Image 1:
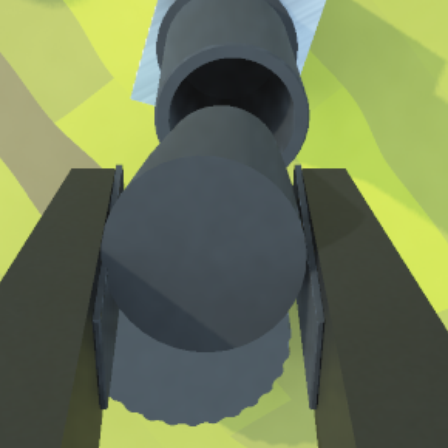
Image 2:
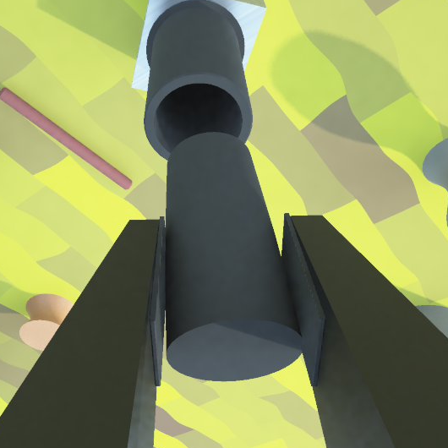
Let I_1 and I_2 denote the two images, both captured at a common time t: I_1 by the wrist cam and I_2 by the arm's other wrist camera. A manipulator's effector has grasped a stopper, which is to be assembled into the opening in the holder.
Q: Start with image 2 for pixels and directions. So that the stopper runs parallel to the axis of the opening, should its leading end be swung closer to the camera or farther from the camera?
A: Farther
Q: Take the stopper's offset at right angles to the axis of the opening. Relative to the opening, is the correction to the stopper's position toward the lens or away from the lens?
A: Away from the lens
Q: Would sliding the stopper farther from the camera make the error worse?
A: No
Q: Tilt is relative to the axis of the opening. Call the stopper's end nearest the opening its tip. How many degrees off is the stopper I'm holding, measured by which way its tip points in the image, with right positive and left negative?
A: -3°
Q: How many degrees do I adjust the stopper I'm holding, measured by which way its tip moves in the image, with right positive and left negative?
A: 3°
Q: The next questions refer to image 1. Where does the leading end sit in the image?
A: (221, 164)
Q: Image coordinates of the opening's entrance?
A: (231, 118)
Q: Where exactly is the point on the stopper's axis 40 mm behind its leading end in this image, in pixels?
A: (205, 243)
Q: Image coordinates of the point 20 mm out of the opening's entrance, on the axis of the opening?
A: (235, 162)
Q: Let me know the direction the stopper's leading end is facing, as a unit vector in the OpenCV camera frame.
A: [0.06, -0.19, 0.98]
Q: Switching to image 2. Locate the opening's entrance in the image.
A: (197, 124)
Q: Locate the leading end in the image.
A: (208, 164)
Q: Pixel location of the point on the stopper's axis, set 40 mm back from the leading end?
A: (231, 329)
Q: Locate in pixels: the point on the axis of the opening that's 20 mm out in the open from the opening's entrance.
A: (199, 170)
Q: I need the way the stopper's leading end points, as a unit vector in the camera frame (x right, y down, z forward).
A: [-0.02, -0.76, 0.65]
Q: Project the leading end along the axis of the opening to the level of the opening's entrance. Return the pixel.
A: (206, 121)
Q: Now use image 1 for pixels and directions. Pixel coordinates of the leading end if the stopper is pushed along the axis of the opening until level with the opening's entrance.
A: (219, 122)
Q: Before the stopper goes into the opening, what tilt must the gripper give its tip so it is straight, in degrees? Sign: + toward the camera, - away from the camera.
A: +9°
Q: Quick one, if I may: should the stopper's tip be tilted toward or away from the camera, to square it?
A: Toward
